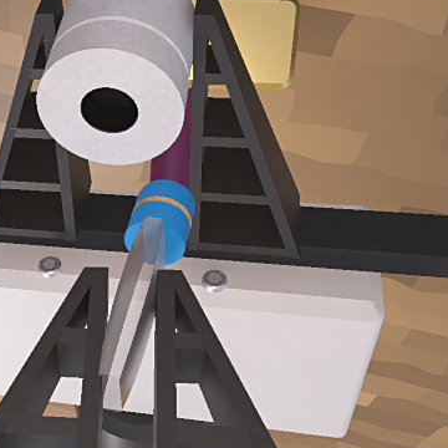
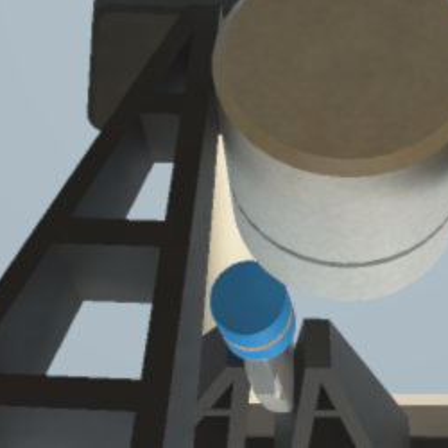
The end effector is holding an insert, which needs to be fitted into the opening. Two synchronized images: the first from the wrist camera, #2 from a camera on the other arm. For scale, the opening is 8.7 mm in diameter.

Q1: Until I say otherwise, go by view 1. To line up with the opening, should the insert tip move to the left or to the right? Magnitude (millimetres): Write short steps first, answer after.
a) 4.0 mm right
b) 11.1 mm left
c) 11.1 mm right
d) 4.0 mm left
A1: Tip at (166, 201), opening at (109, 110)
Gap along the axis ≈ 12.6 mm
Pushed straight in, it lands at (176, 142)
Its miss has a component of 71.9 px to the right
Scale that way ≈ 6.47 px/mm
Offset = 71.9 / 6.47 = 11.1 mm
So: b
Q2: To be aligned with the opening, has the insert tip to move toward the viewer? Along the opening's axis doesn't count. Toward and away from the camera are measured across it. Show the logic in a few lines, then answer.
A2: Tip at (166, 201), opening at (109, 110)
Gap along the axis ≈ 12.6 mm
Pushed straight in, it lands at (176, 142)
Its miss has a component of 18.7 px away from the viewer
Scale that way ≈ 4.87 px/mm
Offset = 18.7 / 4.87 = 3.8 mm
So: Yes
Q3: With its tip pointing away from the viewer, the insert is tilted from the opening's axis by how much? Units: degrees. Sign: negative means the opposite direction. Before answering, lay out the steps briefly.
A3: If it were straight, the insert would be seen about 47° from end-on
It's seen about 43° from end-on
Its rear end leans 47 - 43 = 4° toward the viewer, so its tip points away from the viewer
So: +4
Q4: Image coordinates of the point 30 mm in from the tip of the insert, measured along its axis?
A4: (118, 365)
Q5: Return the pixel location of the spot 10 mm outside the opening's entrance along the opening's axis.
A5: (97, 155)
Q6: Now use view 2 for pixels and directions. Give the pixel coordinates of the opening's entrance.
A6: (344, 192)
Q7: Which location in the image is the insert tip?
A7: (247, 297)
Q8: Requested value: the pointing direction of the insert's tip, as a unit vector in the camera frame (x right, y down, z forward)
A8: [-0.12, -0.58, -0.80]
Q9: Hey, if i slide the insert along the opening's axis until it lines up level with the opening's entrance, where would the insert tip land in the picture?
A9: (239, 242)
